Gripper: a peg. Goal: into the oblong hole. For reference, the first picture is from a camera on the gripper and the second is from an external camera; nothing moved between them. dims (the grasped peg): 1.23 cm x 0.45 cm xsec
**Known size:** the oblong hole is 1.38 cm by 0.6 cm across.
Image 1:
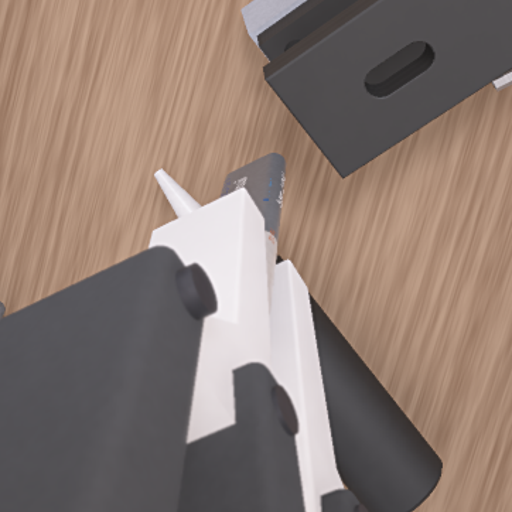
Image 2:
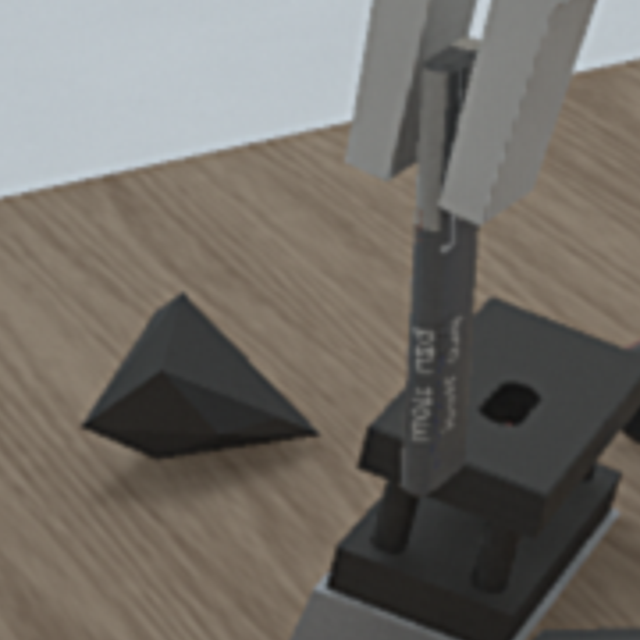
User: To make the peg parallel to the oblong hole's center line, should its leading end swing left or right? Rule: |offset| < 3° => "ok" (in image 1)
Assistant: left
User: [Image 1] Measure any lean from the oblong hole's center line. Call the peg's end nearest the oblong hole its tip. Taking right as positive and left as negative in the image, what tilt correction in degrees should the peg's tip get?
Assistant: -4°
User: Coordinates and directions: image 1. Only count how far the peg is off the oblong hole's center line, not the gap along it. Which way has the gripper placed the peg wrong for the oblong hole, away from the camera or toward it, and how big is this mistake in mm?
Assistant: Away from the camera, 9.6 mm.
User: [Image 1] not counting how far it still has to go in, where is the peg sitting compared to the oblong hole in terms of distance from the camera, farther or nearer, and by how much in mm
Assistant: farther, 9.6 mm
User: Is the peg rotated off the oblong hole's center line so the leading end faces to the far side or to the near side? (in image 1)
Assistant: far side
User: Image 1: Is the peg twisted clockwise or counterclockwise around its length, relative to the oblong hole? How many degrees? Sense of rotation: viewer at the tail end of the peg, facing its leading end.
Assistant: 8° clockwise
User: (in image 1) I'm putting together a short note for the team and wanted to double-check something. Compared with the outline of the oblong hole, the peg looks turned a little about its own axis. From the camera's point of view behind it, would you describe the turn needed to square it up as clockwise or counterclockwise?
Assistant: Counterclockwise
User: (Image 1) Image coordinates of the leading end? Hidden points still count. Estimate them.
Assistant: (255, 172)
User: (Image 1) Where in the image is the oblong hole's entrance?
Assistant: (399, 70)
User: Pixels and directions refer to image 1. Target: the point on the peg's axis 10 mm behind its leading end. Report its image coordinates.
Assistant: (251, 190)
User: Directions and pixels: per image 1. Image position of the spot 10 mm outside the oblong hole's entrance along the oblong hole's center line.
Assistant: (412, 90)
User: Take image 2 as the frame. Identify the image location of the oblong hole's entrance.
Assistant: (511, 402)
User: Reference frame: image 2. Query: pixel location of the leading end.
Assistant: (432, 479)
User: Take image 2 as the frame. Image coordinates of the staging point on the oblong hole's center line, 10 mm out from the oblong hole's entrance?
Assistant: (529, 339)
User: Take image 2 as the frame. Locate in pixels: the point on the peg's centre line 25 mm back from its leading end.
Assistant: (442, 300)
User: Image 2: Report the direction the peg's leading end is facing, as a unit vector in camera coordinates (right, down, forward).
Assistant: [-0.13, 0.86, 0.49]
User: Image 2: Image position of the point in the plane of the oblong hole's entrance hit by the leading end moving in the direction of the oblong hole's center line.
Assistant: (428, 494)
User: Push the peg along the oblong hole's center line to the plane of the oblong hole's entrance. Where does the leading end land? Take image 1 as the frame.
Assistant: (254, 166)
